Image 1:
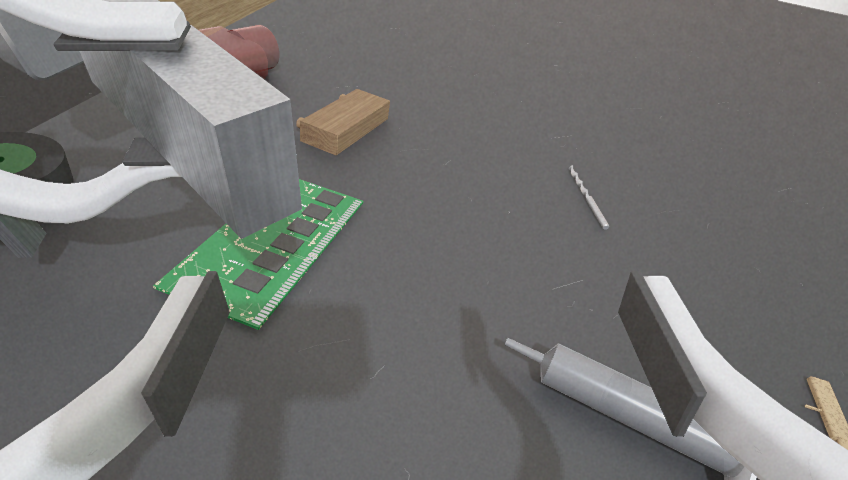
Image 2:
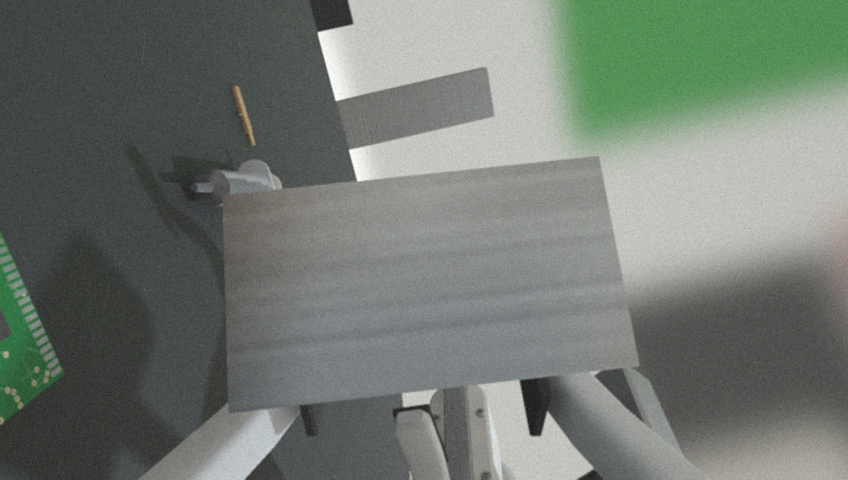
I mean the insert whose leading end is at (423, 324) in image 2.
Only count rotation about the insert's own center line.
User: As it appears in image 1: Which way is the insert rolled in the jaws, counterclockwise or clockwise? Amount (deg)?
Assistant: Clockwise, 6 deg
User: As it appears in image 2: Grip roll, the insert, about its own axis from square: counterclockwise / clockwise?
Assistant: Counterclockwise
